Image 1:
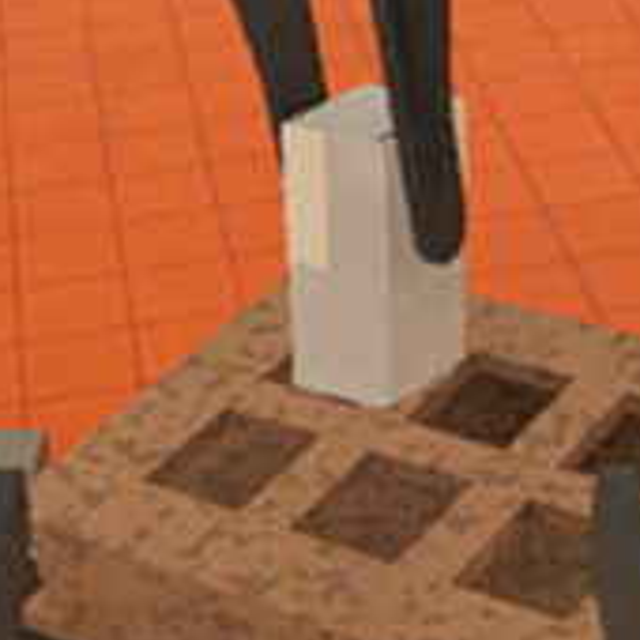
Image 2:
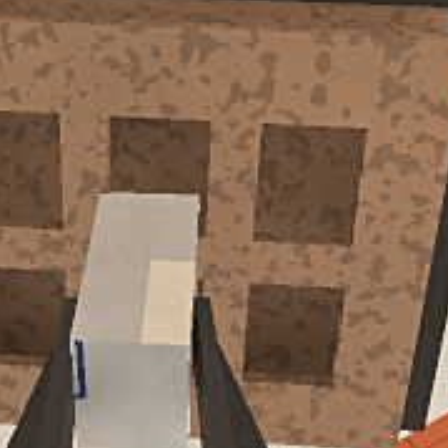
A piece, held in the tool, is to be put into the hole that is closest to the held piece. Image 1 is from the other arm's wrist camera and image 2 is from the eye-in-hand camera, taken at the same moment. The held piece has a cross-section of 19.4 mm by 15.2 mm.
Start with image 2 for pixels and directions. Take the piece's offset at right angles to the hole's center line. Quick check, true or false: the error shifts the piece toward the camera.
False
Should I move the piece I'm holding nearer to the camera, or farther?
I should move it nearer.
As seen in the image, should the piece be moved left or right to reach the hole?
Left
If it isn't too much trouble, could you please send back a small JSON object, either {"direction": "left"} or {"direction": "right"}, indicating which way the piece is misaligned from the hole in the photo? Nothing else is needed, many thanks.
{"direction": "right"}
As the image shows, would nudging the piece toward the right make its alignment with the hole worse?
Yes
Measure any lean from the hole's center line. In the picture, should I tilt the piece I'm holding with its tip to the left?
No
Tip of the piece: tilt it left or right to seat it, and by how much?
Right by 3°
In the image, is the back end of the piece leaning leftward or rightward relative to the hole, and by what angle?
Rightward, 3°
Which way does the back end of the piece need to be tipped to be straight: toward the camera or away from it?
The back end needs to be tipped toward the camera.
